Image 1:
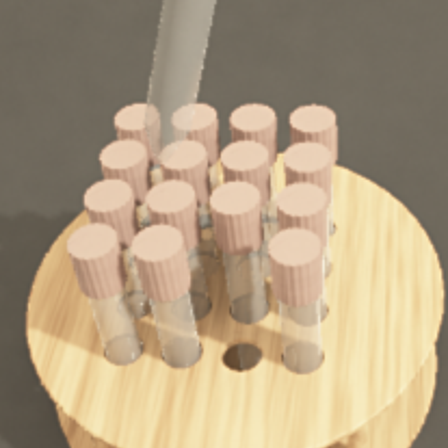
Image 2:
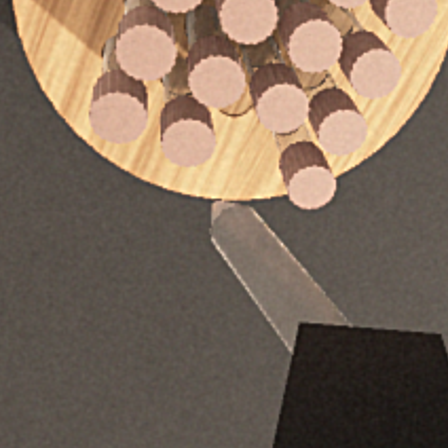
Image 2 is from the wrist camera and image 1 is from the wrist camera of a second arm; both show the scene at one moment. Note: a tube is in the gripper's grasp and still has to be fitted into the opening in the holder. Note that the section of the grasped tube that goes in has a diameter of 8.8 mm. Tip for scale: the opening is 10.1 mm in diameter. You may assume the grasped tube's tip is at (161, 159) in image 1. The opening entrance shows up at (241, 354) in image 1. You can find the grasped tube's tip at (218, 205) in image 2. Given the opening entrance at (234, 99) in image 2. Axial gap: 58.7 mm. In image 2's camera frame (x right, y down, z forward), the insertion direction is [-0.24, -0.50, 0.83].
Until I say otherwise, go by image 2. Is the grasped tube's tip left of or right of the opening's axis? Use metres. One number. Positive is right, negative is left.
-0.0082
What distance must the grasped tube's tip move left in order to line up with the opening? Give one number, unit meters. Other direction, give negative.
-0.0082
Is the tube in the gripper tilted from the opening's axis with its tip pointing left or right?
left
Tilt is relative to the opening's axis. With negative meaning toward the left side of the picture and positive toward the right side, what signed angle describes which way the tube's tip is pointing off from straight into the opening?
-16°
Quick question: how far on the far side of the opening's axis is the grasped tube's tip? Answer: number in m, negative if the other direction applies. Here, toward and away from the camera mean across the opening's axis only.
-0.0061
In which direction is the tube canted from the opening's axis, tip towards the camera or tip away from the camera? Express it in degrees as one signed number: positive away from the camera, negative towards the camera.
-2
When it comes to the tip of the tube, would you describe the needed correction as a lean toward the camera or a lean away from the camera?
Away
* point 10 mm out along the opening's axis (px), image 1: (237, 327)
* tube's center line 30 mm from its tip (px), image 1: (186, 19)
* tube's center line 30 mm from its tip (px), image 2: (292, 301)
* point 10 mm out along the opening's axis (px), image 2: (239, 115)
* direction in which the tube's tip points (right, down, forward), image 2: [-0.50, -0.45, 0.74]
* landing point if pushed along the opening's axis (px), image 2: (198, 83)
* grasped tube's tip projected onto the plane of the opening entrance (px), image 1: (199, 352)
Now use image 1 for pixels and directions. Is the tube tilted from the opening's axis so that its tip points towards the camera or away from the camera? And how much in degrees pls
towards, 3°
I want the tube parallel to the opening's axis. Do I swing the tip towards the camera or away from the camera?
away
